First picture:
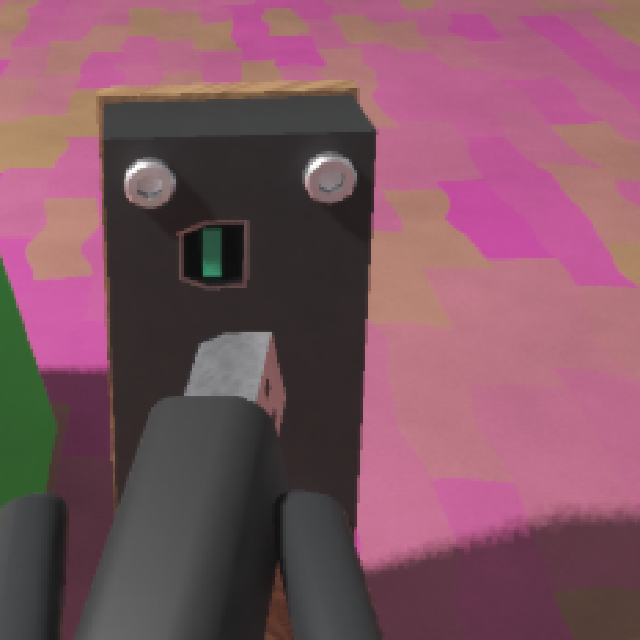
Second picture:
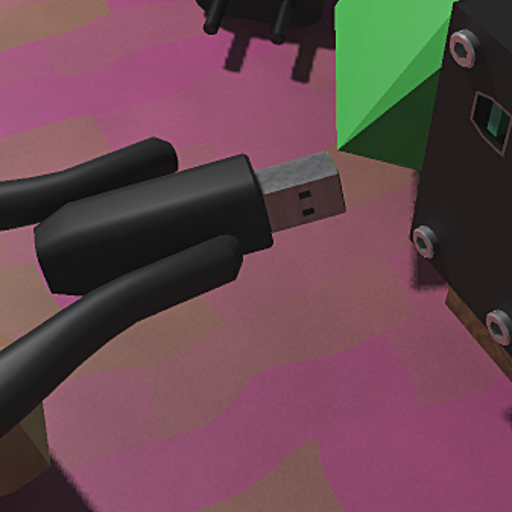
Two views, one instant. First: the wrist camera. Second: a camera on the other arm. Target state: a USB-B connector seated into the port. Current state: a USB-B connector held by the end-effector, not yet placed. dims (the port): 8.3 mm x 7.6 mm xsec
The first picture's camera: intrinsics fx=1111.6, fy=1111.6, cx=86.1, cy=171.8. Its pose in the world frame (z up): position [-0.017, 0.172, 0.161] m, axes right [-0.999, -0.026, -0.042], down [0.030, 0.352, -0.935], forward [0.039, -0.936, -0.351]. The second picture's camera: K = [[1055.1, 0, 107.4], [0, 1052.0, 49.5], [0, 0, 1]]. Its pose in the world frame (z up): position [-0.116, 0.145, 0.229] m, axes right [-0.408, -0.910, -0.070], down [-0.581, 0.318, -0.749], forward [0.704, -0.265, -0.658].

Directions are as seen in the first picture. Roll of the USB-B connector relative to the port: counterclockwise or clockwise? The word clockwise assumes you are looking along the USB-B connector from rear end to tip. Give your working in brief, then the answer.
Across its tip, its midline runs from (206, 364) to (279, 363)
Matched to the port, that would run from (205, 359) to (279, 369)
So it's rolled about 11° counterclockwise
Answer: counterclockwise
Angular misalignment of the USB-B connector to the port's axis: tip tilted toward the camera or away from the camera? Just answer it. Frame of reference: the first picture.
toward
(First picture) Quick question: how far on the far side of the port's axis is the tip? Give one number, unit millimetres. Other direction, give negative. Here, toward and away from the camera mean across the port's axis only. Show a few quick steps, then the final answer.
The first picture: tip at (242, 364), port at (213, 255)
The second picture: tip at (335, 178), port at (490, 120)
Let g be the gap along the axis, d the offset away from the first picture's camera, and s the offset to the right in the first picture
s ≈ 0.8 mm
In the first picture it looks 10.9 mm out along the axis: 0.43 g + 0.9 d - 0.01 s = 10.9
In the second picture it looks 24.2 mm out along the axis: 0.84 g + 0.38 d - 0.38 s = 24.2
Solving: g = 30.2 mm, d = -2.3 mm
Answer: -2.3
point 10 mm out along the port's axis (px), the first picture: (220, 291)
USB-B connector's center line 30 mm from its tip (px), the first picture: (177, 619)
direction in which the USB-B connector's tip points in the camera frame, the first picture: [0.28, -0.50, 0.82]
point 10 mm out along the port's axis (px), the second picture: (439, 141)
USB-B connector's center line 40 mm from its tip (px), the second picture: (86, 248)
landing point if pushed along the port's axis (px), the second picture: (494, 113)
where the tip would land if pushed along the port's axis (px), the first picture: (216, 239)
